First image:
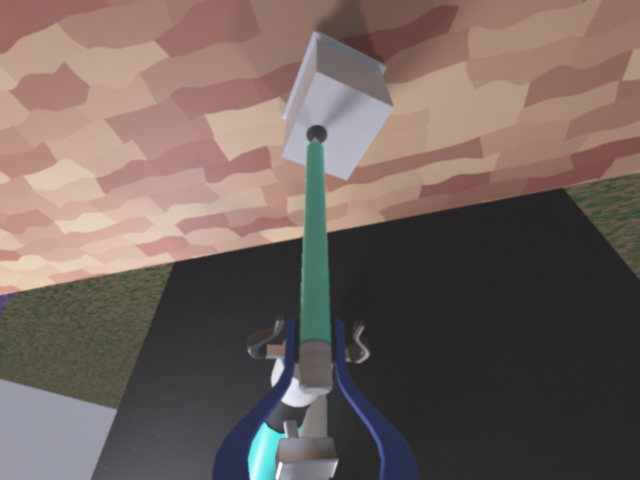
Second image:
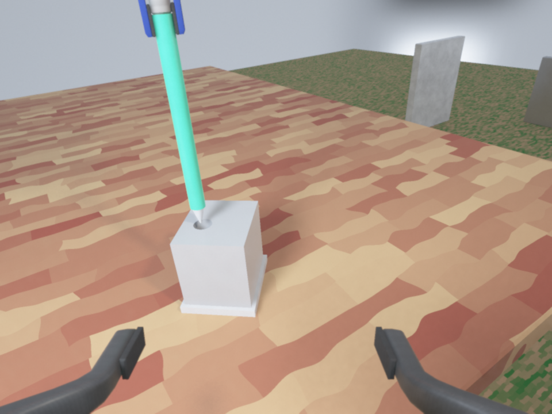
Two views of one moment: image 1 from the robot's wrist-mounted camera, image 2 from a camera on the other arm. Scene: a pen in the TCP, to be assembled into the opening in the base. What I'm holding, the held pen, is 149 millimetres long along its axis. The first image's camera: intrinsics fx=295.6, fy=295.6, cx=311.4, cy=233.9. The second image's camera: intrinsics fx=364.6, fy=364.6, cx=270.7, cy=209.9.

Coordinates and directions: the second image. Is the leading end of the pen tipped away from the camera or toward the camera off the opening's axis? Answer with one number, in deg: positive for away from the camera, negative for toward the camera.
0
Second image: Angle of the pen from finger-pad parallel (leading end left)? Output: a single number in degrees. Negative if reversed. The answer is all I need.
0
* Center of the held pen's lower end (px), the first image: x=315, y=137
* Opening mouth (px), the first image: x=316, y=134
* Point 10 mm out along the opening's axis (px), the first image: x=316, y=143
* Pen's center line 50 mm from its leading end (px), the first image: x=315, y=188
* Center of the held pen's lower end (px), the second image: x=200, y=222
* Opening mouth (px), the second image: x=202, y=224
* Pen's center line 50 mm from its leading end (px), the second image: x=189, y=159
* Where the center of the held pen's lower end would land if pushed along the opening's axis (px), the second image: x=201, y=225
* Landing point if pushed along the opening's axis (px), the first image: x=315, y=136
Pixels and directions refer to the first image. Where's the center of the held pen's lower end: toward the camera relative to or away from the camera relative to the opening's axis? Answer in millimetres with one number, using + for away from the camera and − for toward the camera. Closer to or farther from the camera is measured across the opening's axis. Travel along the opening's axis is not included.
0.8
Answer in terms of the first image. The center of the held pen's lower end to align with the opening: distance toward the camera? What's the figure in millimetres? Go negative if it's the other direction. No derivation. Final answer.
0.8
